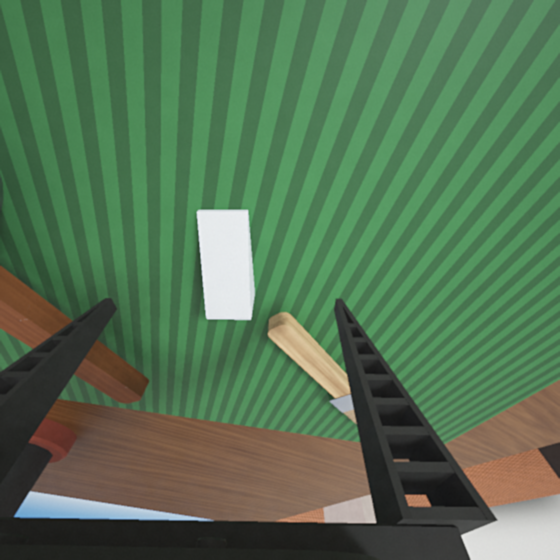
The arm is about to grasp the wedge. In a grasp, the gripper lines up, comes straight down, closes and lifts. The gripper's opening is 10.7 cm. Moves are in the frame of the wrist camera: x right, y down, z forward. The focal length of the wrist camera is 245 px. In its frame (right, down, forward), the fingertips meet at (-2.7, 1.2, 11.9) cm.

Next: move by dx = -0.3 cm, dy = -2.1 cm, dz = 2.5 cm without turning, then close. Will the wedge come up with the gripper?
Yes

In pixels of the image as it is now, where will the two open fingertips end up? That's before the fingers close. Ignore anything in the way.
(137, 264) and (319, 264)

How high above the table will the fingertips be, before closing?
0.5 cm
